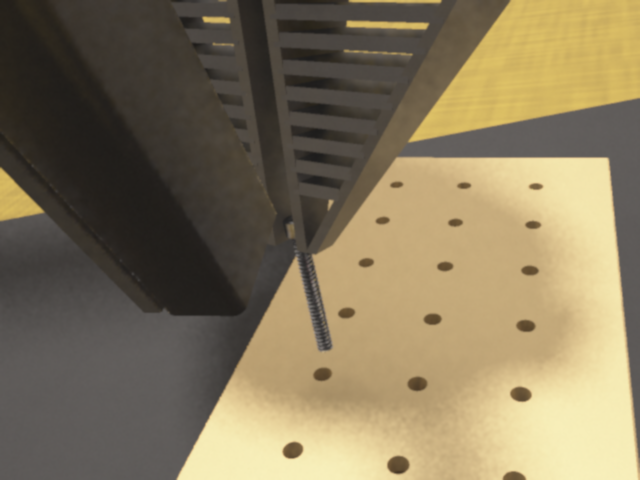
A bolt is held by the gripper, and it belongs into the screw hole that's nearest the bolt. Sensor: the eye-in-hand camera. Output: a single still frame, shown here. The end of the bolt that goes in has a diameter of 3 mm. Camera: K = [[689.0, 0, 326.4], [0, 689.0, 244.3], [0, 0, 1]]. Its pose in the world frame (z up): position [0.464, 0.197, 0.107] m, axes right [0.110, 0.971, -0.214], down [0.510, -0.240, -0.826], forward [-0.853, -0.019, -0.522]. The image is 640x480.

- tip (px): (325, 348)
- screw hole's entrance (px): (322, 374)
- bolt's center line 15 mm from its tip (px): (308, 275)
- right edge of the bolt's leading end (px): (333, 346)
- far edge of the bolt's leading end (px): (324, 345)
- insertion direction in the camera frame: [0.14, 0.83, 0.55]
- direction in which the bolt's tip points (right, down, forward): [0.20, 0.92, 0.35]
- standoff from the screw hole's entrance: 4.5 mm
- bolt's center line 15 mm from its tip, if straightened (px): (313, 284)
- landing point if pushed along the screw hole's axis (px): (329, 366)
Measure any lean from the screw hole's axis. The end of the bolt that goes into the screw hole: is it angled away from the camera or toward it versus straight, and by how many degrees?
Toward the camera, 13°
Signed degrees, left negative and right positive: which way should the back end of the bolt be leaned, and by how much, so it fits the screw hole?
+2°
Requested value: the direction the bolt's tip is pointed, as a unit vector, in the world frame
[0.19, -0.03, -0.98]
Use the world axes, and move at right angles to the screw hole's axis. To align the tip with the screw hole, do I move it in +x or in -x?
+x
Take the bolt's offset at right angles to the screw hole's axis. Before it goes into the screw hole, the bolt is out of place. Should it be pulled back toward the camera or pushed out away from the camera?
Pulled back
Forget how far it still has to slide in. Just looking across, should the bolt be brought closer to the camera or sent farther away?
closer
